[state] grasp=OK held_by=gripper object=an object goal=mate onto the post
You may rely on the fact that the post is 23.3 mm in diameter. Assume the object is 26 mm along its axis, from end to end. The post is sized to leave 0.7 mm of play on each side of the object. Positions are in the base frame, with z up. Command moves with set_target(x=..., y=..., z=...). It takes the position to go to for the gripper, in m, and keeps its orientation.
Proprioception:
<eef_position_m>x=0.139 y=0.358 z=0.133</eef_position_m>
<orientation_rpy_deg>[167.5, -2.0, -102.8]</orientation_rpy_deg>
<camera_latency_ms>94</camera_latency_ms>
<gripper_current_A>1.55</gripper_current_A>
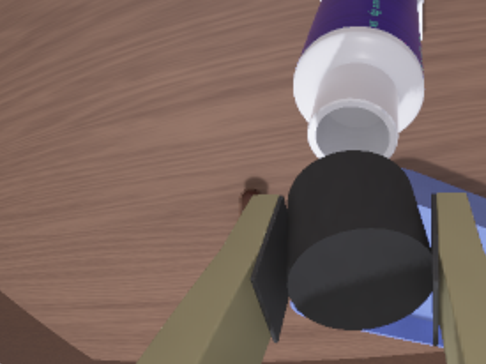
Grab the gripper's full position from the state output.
x=0.139 y=0.358 z=0.133
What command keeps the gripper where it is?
set_target(x=0.139, y=0.358, z=0.133)
